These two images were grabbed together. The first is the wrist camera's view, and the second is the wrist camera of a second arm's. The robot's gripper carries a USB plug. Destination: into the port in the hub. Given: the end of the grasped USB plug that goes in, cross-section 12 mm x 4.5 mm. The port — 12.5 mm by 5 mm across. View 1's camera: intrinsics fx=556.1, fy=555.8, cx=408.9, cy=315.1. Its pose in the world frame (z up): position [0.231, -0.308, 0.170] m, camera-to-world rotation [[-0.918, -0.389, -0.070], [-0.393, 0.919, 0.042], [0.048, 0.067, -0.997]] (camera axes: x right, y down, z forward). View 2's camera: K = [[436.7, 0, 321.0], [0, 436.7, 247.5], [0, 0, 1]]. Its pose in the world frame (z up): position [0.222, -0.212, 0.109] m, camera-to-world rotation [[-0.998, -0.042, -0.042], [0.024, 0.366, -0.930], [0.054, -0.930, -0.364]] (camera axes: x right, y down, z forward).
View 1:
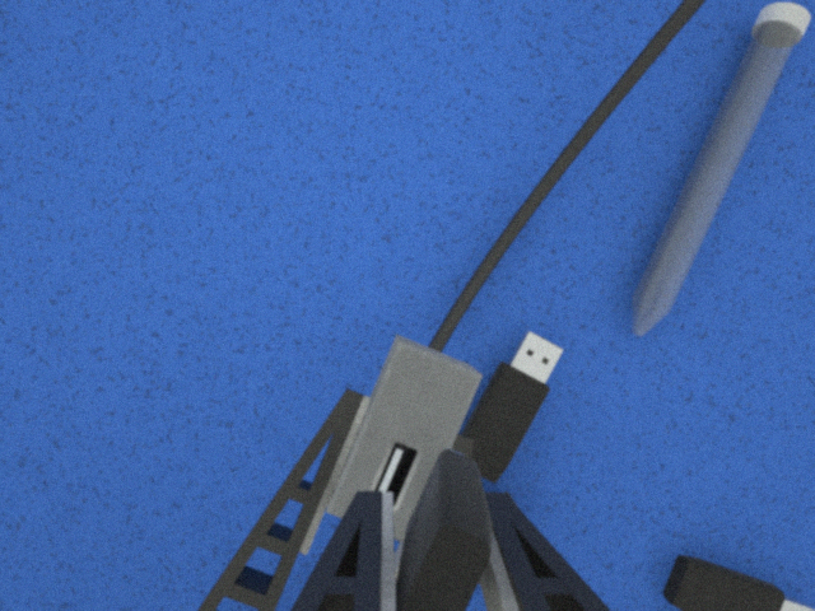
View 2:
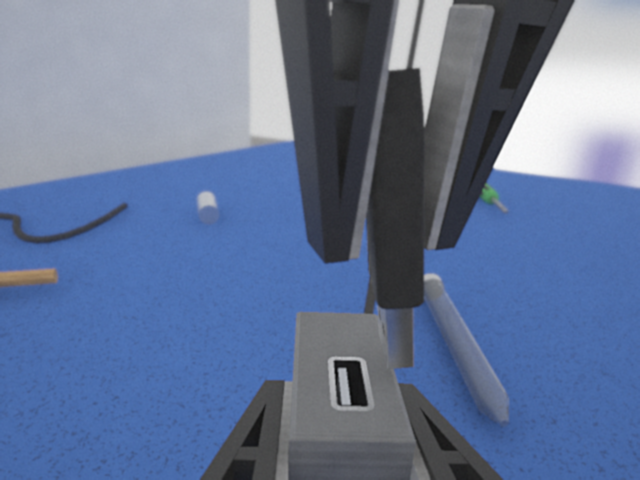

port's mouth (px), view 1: (394, 474)
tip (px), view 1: (442, 478)
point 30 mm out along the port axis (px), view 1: (400, 542)
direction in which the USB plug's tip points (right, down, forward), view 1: [0.06, 0.01, 1.00]
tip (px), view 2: (395, 348)
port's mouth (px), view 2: (349, 381)
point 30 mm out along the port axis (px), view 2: (364, 211)
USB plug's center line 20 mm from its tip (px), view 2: (392, 242)
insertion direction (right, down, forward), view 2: [-0.05, 0.94, 0.34]
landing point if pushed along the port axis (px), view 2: (392, 368)
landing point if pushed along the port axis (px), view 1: (440, 471)
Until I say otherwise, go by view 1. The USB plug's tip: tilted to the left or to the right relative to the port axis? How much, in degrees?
right, 6 deg
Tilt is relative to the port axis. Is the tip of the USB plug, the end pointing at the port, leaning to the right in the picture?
Yes
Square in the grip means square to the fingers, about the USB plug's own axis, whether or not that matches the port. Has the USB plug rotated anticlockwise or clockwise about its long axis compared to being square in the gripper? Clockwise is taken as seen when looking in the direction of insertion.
clockwise
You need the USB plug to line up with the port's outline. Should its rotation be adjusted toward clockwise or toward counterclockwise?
It should be adjusted toward counterclockwise.
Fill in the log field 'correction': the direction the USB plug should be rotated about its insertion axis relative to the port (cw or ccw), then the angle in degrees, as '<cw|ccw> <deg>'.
ccw 2
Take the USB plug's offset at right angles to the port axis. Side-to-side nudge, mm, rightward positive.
-9.0 mm
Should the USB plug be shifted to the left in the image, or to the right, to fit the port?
It should be shifted to the left.
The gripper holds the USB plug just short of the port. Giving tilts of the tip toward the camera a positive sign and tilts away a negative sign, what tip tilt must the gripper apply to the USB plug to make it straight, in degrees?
+4°
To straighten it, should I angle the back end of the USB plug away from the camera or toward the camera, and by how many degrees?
Away from the camera, 4 degrees
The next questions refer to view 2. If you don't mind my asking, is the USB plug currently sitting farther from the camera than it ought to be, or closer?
farther
